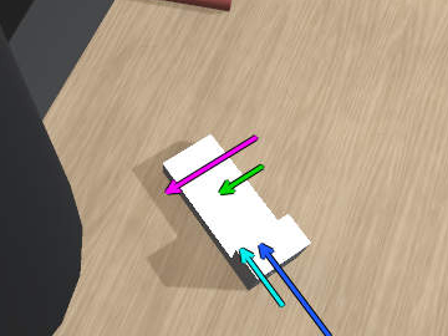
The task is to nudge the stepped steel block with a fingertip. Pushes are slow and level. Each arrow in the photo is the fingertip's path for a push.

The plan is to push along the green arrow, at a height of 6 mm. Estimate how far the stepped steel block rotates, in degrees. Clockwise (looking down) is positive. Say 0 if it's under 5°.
-20
